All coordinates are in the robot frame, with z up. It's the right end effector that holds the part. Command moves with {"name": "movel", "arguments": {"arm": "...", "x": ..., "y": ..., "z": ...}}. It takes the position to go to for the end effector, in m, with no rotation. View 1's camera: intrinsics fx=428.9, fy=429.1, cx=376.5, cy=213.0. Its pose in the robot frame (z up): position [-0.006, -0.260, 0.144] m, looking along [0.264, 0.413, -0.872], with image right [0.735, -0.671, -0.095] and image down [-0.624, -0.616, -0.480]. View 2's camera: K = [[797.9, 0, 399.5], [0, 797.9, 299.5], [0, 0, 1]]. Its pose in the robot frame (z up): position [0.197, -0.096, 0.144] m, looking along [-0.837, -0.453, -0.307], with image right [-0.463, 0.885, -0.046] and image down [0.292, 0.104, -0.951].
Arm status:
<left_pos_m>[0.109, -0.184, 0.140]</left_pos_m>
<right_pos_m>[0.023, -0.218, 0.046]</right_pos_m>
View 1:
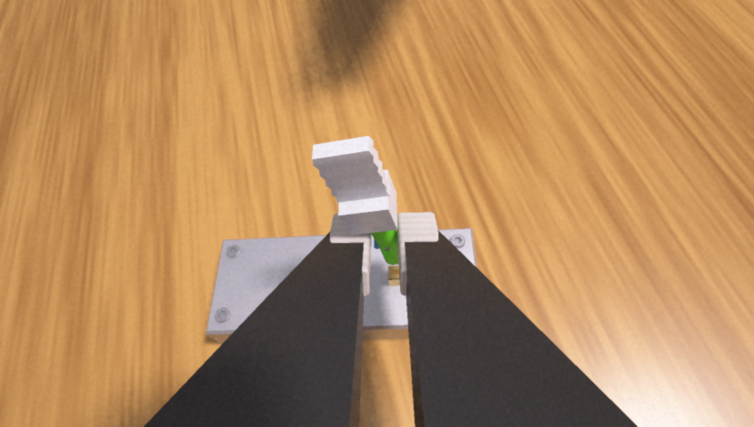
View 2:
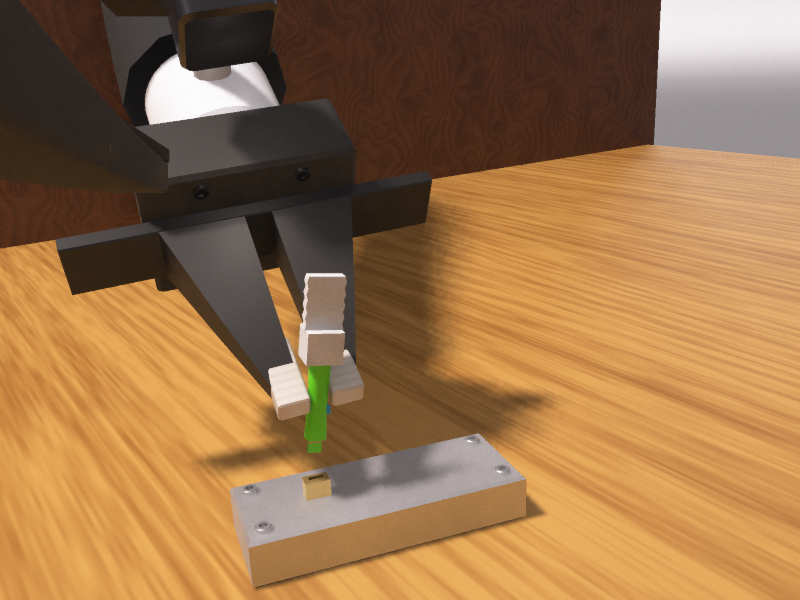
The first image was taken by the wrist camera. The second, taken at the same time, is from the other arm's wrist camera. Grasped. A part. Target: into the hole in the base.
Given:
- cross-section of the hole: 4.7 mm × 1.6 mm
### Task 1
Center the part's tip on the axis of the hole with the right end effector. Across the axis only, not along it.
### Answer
{"name": "movel", "arguments": {"arm": "right", "x": 0.023, "y": -0.218, "z": 0.046}}

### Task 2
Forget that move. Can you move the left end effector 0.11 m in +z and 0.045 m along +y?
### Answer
{"name": "movel", "arguments": {"arm": "left", "x": 0.109, "y": -0.139, "z": 0.250}}
